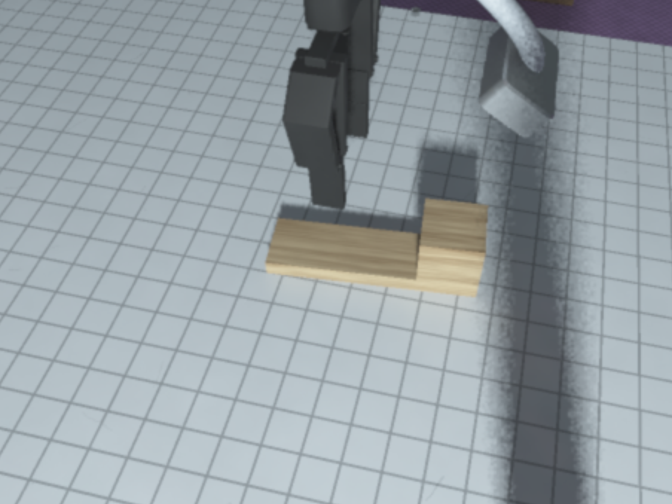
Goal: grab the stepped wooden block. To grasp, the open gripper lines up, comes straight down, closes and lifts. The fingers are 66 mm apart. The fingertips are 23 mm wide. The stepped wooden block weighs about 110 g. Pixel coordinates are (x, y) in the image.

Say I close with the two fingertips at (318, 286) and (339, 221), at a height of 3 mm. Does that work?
Yes.
